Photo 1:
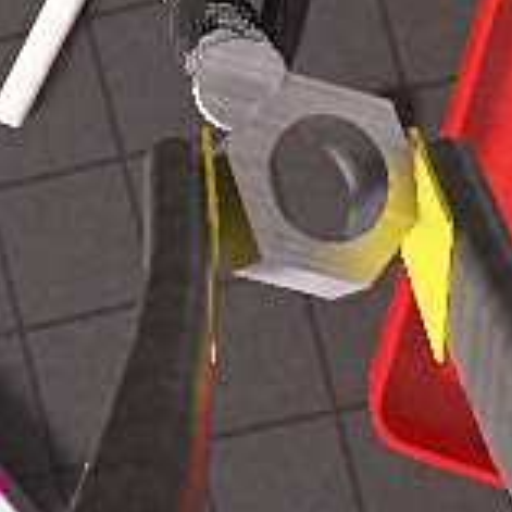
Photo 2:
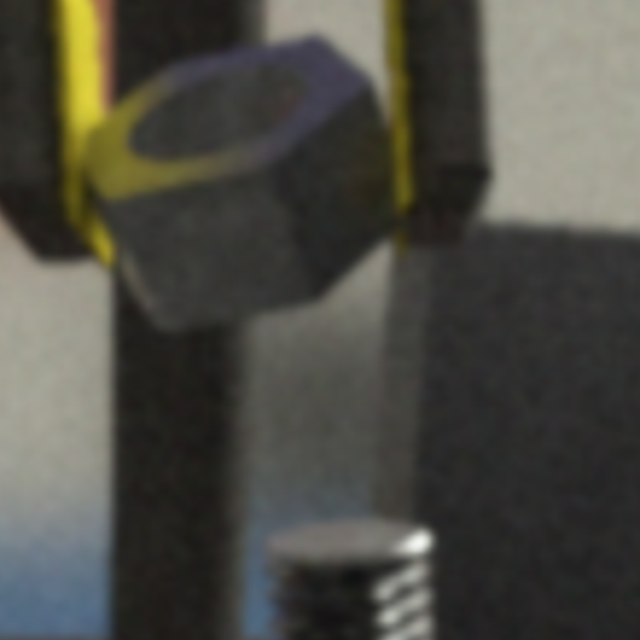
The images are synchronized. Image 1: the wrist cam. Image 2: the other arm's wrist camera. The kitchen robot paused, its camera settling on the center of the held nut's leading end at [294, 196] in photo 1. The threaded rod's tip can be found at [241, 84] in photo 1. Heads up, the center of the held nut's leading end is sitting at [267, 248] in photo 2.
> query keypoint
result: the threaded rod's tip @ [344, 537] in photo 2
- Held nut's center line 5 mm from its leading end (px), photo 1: [314, 185]
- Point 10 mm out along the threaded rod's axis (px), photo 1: [249, 100]
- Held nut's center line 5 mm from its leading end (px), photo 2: [238, 170]
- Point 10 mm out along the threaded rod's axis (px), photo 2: [333, 360]
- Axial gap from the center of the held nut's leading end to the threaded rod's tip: 16 mm
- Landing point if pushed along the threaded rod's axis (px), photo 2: [286, 515]
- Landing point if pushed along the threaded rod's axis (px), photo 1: [277, 160]
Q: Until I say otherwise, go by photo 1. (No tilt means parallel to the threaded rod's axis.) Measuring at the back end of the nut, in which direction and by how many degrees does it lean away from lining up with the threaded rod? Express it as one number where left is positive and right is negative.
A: -14°
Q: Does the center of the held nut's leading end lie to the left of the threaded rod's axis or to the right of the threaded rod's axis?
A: Right
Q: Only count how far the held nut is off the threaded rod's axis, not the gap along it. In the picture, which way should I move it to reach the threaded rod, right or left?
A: left
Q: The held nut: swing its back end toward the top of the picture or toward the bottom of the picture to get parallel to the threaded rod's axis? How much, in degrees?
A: Down, 22°
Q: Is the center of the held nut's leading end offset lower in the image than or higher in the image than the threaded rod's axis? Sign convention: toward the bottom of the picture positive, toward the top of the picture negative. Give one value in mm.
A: 8
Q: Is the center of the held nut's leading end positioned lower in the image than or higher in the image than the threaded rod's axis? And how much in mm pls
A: Lower, 8 mm
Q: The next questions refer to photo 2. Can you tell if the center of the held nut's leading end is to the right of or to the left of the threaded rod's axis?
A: Left
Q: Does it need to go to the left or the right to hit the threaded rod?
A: right
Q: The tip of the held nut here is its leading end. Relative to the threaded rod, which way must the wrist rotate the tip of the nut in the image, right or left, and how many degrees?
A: Left, 15 degrees
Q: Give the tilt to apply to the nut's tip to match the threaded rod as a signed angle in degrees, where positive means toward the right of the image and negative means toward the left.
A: -15°
